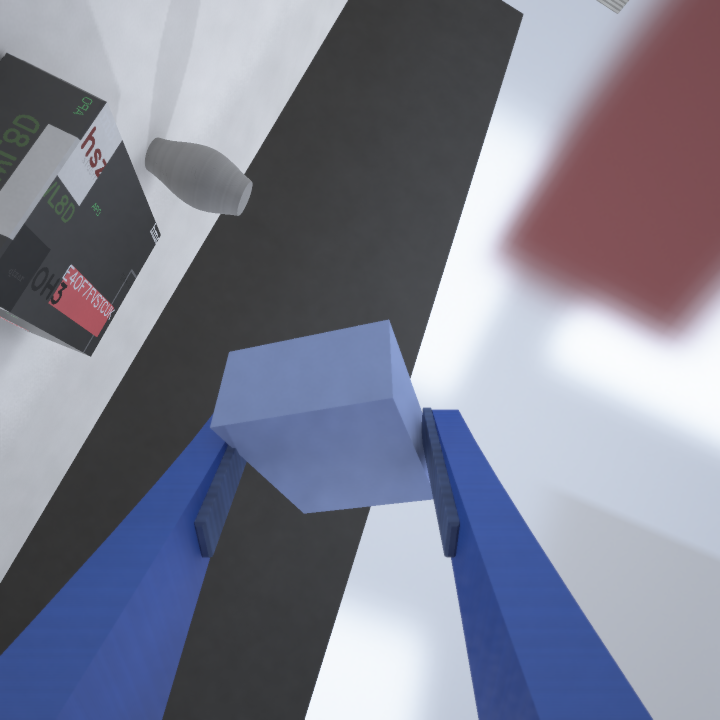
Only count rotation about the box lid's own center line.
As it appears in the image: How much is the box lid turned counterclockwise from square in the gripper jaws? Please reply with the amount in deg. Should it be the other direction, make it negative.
16
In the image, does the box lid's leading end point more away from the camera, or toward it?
away
